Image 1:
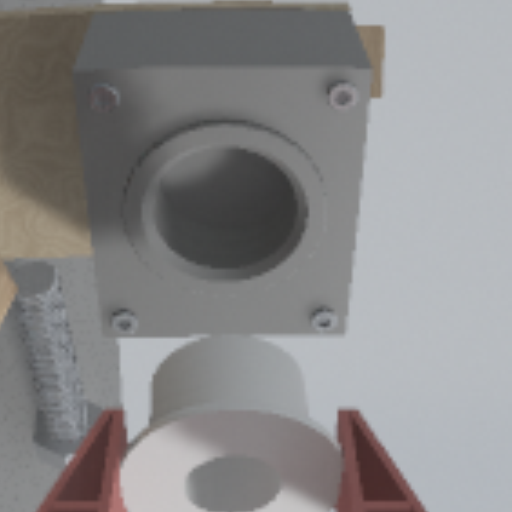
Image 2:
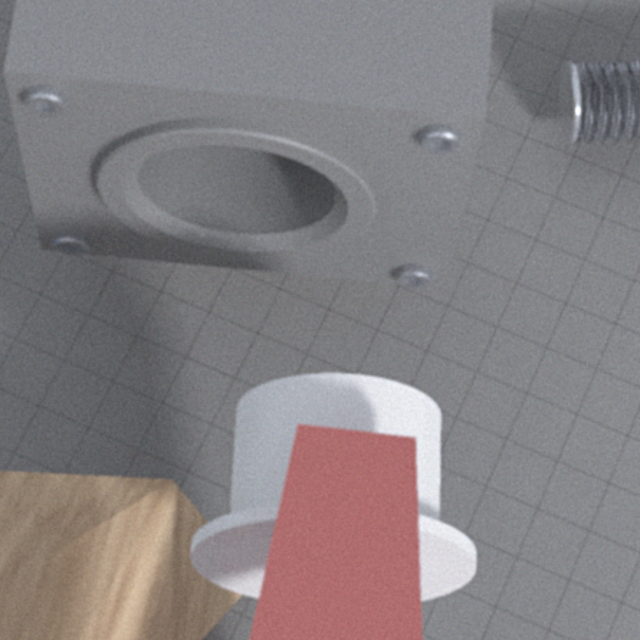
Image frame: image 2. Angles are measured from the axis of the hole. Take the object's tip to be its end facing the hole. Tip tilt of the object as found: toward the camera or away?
As found, the tip is tilted 1.6° away from the camera.

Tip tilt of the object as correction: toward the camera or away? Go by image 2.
As correction, the tip should be tilted 1.6° toward the camera.

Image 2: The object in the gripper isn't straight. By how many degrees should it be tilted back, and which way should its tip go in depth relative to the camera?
1.6°, tip toward the camera

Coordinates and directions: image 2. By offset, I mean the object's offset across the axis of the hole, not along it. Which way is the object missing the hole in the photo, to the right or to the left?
It's missing it to the right.

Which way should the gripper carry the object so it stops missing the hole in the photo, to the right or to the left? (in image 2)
It should carry it to the left.

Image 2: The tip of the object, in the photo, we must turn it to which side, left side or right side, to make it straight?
right
